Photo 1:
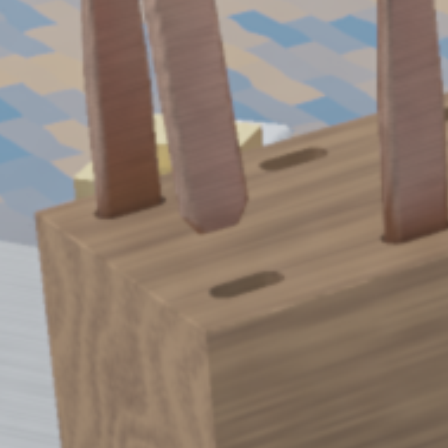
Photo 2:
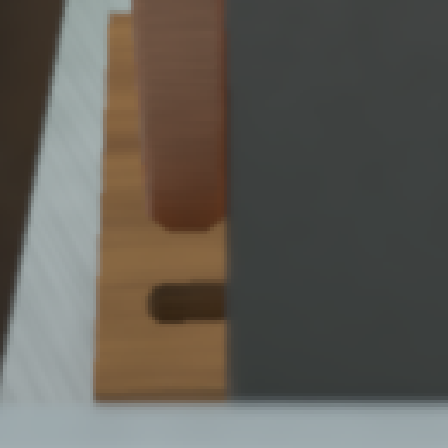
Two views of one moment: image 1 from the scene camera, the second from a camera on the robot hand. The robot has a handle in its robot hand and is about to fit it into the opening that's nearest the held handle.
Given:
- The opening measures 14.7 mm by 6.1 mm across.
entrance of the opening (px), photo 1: [246, 284]
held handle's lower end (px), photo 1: [218, 228]
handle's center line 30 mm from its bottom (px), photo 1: [189, 65]
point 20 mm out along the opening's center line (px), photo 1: [238, 181]
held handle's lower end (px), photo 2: [188, 223]
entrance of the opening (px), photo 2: [193, 301]
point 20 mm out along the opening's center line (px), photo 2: [190, 241]
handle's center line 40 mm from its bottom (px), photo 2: [180, 38]
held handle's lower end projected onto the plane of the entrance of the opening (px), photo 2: [189, 248]
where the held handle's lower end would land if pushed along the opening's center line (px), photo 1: [221, 269]
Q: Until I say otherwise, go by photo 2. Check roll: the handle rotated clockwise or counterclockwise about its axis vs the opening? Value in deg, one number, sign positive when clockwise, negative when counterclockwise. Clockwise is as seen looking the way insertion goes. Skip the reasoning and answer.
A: 2
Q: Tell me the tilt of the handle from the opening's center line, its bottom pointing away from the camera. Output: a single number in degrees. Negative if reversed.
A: -10
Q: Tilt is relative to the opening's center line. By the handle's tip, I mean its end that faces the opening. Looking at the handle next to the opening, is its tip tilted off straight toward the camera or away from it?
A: Its tip is tilted off toward the camera.
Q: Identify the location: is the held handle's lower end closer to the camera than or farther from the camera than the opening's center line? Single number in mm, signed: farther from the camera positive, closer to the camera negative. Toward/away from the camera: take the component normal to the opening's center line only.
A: 8.1
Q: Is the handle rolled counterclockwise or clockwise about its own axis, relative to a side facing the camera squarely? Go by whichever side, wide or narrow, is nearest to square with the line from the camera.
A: clockwise
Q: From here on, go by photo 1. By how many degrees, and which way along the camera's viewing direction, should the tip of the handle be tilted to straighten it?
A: 9° away from the camera
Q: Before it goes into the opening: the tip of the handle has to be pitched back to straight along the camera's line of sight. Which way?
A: Away from the lens
